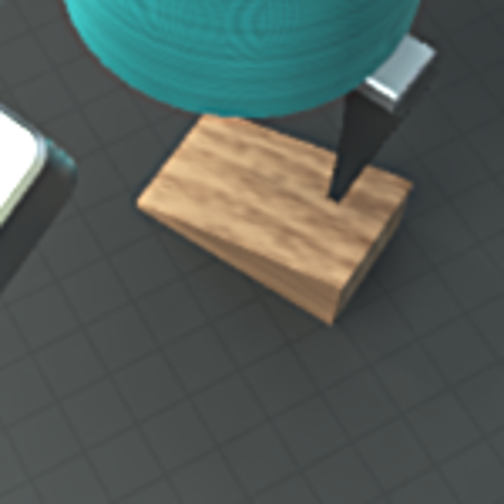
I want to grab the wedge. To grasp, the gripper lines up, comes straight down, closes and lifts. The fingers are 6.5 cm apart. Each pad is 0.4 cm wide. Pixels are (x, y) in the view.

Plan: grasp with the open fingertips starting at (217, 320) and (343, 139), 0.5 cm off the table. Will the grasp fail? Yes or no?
No
